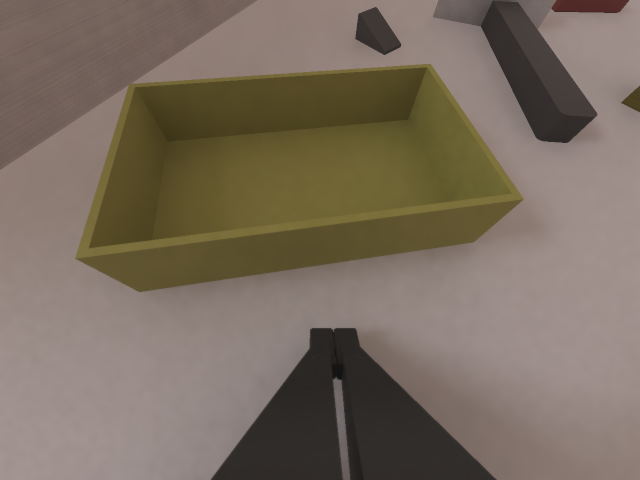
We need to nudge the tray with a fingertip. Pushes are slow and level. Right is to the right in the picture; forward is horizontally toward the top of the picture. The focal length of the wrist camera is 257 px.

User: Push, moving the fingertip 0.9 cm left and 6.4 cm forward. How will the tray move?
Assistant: It slides along with almost no turn.
